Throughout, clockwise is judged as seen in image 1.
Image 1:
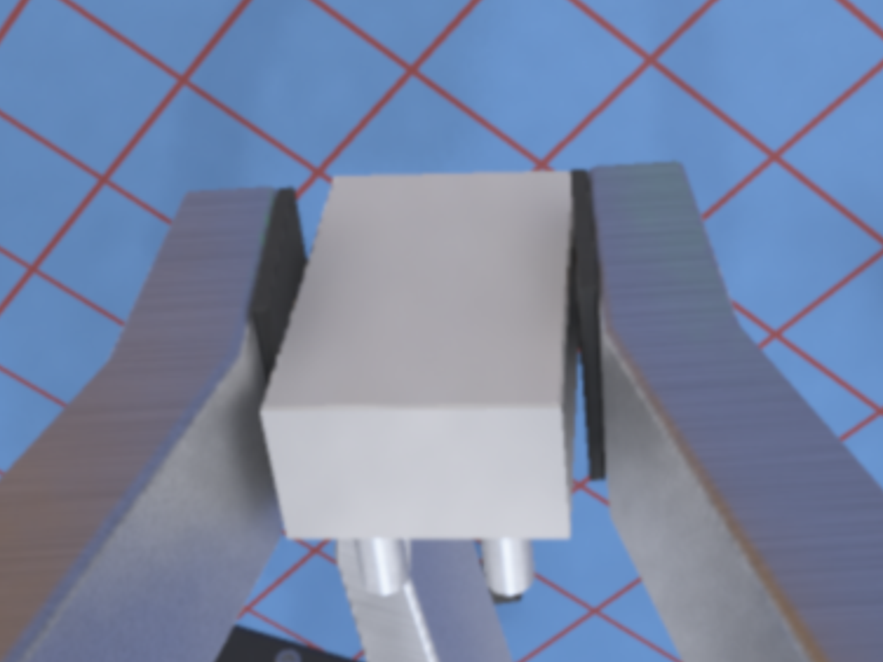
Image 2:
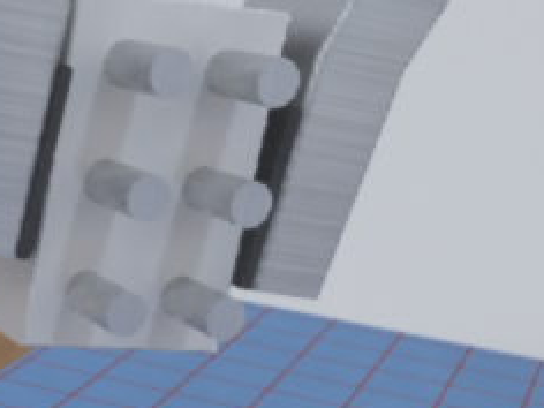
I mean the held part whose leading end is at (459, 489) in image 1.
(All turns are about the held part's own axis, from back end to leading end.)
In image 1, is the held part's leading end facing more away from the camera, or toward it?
away
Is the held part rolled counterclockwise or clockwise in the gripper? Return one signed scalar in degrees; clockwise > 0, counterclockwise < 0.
4
